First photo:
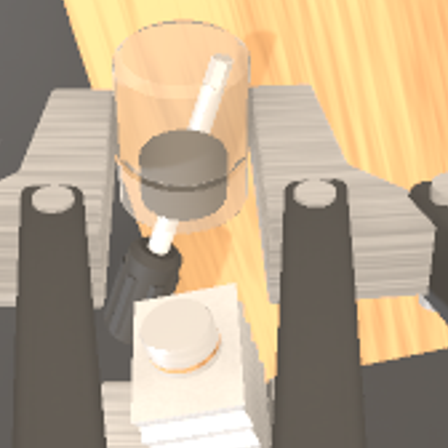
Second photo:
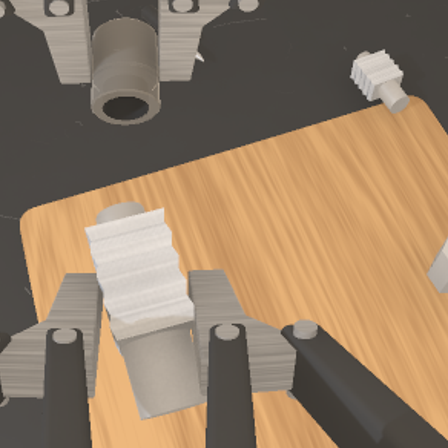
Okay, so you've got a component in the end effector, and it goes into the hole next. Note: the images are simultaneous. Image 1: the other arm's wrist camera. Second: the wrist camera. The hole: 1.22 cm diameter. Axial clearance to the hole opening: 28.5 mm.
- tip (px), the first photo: (175, 324)
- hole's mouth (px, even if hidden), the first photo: (184, 192)
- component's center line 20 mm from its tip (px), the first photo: (206, 398)
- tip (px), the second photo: (119, 212)
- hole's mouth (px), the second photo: (125, 108)
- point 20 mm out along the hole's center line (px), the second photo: (126, 179)
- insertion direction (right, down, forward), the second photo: [-0.02, -0.88, 0.47]
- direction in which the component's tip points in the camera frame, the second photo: [-0.26, -0.85, 0.45]
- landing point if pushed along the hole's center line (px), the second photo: (118, 110)
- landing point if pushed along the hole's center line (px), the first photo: (171, 189)

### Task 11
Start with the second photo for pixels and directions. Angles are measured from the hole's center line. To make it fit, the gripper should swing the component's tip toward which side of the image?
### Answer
Right

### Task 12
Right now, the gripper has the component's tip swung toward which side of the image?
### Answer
Left

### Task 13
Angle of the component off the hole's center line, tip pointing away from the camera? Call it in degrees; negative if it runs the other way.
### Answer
0

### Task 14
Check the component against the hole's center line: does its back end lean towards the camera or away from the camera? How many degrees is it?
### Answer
0°

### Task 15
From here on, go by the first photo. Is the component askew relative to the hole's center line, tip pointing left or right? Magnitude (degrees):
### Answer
14° left
